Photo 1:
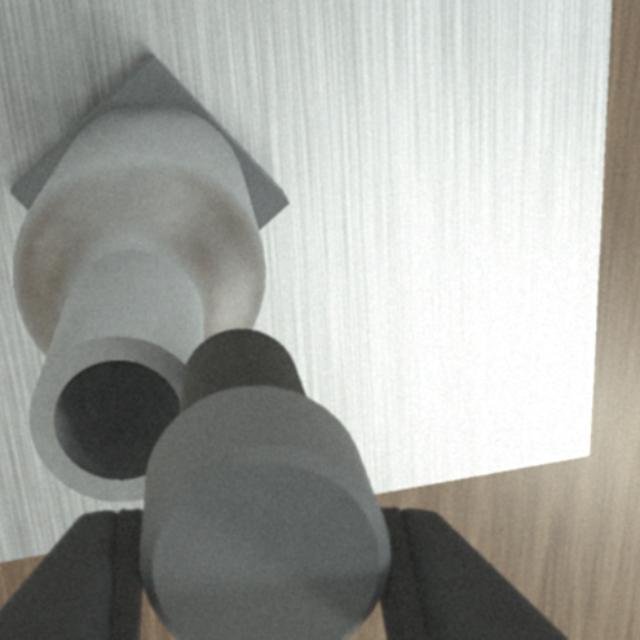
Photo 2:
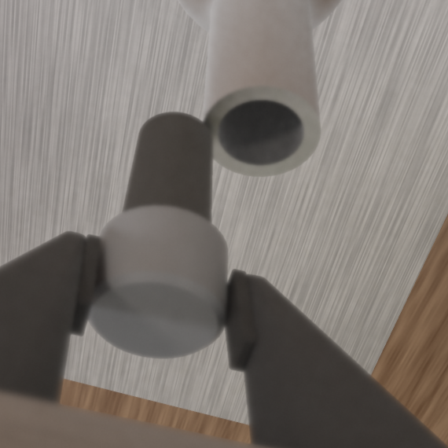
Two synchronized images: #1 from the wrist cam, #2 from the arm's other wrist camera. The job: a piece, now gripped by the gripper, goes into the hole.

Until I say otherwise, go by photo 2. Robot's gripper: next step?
Shift the piece 14 mm to the right and 1 mm nearer to the camera. Then push it straight in.
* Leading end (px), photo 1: (240, 383)
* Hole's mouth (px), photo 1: (118, 421)
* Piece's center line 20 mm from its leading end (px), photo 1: (251, 464)
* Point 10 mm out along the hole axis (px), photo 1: (113, 460)
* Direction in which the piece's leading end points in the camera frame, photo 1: [-0.03, -0.26, 0.96]
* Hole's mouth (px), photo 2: (260, 133)
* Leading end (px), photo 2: (175, 141)
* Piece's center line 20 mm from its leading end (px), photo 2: (165, 227)
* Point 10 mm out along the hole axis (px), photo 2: (260, 174)
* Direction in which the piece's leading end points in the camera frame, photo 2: [0.09, -0.71, 0.70]
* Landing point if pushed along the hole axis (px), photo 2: (176, 135)
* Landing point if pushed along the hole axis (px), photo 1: (239, 378)
